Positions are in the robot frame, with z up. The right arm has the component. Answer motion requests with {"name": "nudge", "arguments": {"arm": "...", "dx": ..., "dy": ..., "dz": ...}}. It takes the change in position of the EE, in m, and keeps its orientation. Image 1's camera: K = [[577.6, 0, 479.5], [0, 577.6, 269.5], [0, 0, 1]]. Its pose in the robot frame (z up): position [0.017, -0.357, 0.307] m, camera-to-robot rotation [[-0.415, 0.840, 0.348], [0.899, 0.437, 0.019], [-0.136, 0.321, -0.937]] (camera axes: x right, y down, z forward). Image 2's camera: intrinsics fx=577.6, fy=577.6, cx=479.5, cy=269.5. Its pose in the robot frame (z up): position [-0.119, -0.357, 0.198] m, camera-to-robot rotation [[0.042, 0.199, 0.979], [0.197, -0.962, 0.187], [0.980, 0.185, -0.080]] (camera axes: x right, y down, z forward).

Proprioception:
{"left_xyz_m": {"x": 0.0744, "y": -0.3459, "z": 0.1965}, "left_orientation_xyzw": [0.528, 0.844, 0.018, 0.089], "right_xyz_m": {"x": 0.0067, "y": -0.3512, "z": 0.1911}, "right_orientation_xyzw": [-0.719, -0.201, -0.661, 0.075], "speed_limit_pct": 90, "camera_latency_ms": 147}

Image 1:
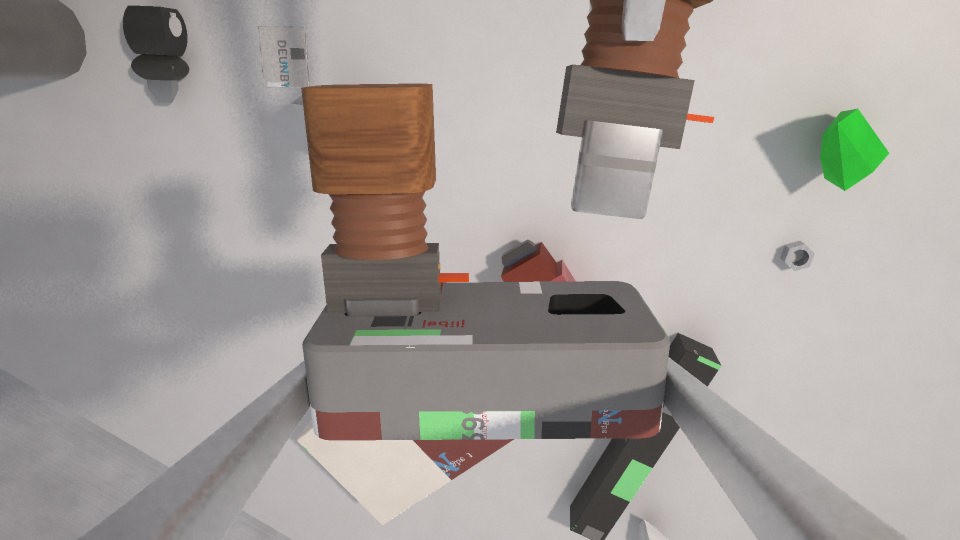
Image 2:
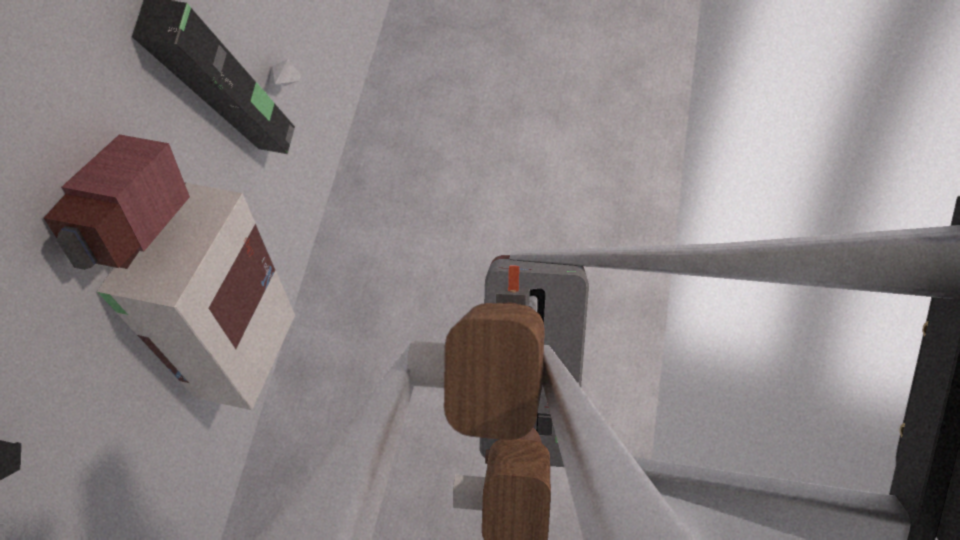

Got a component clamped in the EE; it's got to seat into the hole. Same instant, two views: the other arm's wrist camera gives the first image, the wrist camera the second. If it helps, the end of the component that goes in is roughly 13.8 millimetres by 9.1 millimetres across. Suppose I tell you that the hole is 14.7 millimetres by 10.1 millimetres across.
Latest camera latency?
147 ms
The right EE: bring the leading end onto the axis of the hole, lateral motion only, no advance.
{"name": "nudge", "arguments": {"arm": "right", "dx": 0.0013, "dy": -0.0026, "dz": 0.0022}}
